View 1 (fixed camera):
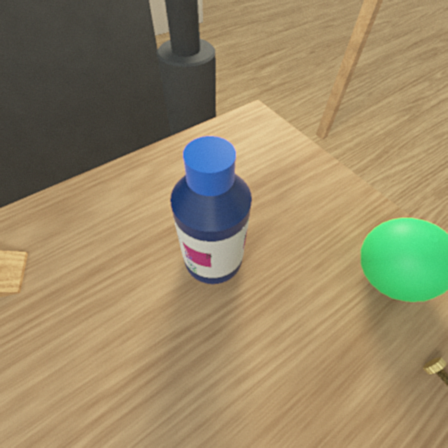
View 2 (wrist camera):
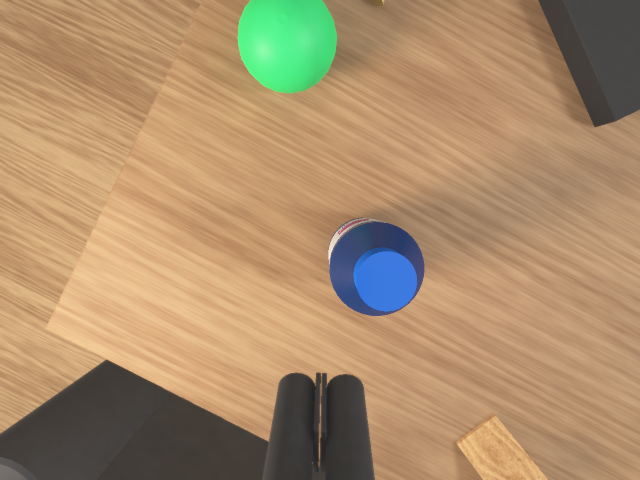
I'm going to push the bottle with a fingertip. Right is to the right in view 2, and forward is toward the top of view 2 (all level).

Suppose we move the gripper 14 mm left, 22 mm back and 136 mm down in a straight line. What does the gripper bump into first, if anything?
Nothing
